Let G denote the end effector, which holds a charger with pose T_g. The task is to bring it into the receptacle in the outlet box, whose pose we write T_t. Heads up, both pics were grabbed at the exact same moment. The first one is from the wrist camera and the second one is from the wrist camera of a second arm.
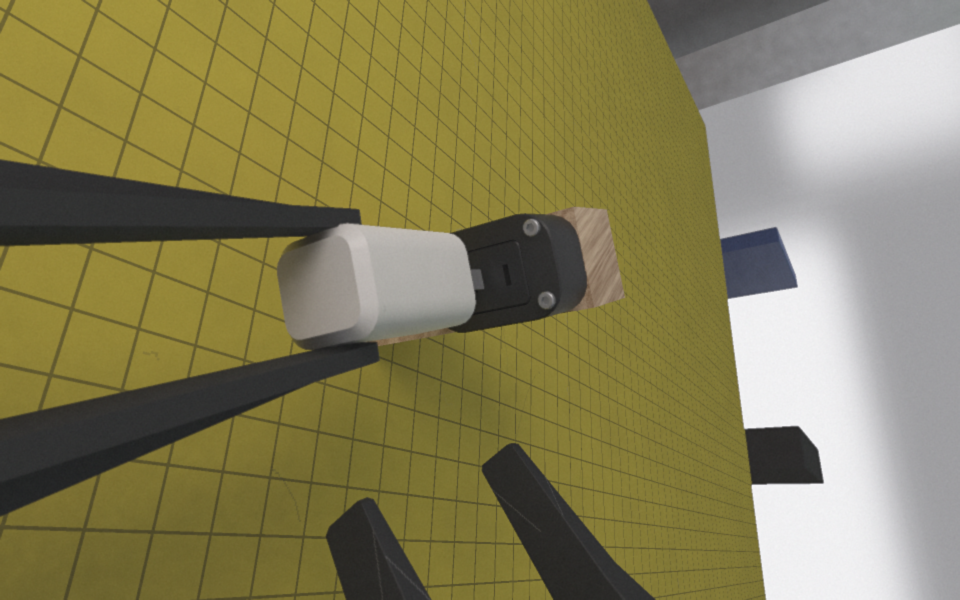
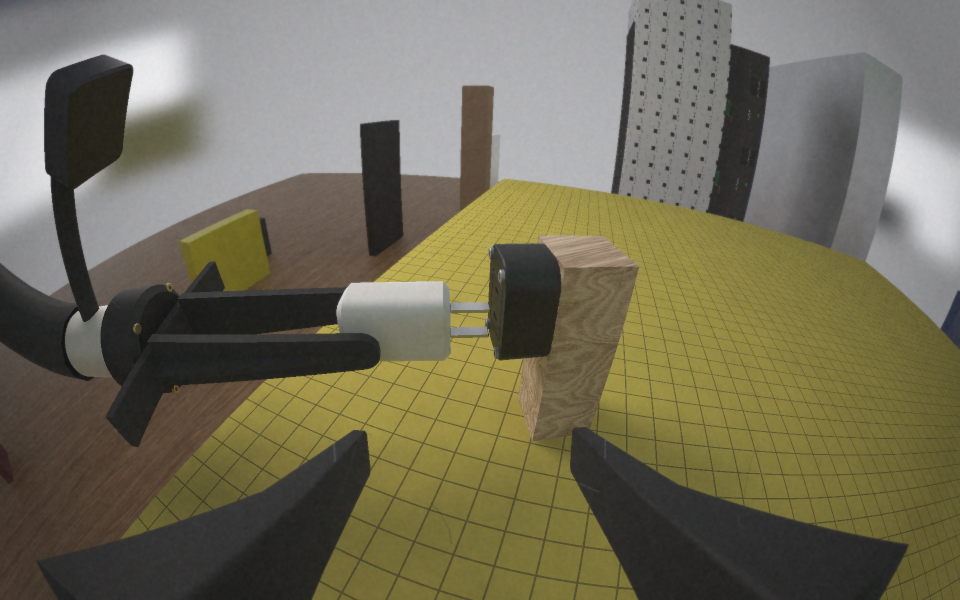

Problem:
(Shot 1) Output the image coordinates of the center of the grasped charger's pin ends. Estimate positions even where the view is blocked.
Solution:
(464, 283)

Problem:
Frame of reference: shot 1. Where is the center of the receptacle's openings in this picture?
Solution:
(489, 278)

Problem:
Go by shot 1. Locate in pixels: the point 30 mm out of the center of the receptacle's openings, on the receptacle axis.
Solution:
(435, 286)

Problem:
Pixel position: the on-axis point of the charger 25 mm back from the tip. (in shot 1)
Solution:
(417, 285)

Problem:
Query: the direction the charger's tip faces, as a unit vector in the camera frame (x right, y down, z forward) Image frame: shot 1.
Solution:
[0.52, -0.03, 0.85]

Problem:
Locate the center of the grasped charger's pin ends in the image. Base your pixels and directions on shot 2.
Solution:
(488, 319)

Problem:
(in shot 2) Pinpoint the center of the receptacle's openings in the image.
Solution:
(496, 304)

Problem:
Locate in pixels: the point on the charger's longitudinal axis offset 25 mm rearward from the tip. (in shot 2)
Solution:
(431, 320)

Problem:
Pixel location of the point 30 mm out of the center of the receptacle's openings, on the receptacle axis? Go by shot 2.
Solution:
(425, 307)

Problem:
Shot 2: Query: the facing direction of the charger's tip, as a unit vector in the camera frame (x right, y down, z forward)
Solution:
[1.00, -0.01, 0.10]

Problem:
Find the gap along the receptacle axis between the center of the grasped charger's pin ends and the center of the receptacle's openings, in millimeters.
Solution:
2.7

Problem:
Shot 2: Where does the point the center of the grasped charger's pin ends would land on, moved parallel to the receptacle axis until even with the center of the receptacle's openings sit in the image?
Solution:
(494, 319)

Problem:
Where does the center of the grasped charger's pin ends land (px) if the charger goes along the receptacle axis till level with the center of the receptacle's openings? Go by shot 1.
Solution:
(468, 283)

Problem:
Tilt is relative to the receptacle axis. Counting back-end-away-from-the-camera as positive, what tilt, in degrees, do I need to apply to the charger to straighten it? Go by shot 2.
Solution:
-3 degrees

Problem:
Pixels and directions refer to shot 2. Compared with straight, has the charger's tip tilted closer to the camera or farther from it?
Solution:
Closer to the camera.

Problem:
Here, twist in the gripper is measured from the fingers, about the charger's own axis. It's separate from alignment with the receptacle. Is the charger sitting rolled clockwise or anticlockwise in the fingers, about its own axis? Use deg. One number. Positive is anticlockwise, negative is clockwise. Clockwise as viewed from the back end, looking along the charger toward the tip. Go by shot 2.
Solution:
7

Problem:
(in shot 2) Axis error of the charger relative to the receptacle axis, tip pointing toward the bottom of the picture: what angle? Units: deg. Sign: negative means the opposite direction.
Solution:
2

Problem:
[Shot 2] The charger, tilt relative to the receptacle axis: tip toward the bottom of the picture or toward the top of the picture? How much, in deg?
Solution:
2° down

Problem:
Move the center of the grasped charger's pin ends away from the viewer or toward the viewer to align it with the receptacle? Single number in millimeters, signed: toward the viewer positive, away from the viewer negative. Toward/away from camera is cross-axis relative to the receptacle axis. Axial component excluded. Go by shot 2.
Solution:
4.5

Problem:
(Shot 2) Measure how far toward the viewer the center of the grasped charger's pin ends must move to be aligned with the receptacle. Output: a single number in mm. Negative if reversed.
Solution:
4.5

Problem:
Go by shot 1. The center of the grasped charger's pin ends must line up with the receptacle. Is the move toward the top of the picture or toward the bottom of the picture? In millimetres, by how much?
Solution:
0.4 mm up

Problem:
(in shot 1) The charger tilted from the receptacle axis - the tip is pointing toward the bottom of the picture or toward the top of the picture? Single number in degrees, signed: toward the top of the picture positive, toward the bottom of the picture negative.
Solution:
-3

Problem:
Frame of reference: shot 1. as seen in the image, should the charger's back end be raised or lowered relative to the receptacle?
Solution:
it should be lowered.

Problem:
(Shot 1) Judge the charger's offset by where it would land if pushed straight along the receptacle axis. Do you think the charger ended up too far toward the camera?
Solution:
No
